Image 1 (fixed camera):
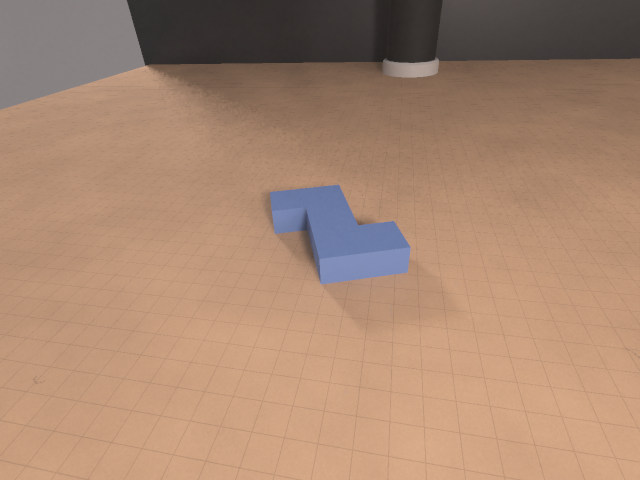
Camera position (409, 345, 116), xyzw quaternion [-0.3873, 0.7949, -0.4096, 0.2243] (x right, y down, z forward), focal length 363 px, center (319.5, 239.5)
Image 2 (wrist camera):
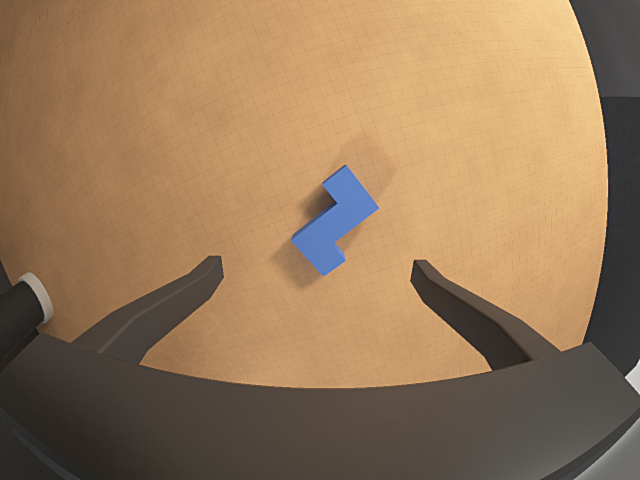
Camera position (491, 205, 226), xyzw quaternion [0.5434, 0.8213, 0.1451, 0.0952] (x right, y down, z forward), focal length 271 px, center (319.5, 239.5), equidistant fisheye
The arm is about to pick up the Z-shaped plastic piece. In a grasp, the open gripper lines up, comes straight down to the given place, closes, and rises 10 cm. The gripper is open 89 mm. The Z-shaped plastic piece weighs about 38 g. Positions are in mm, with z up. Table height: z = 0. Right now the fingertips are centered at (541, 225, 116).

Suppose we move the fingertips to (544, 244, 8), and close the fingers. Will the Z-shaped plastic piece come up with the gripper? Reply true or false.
true

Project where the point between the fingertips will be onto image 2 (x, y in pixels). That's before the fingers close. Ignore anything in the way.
(337, 222)
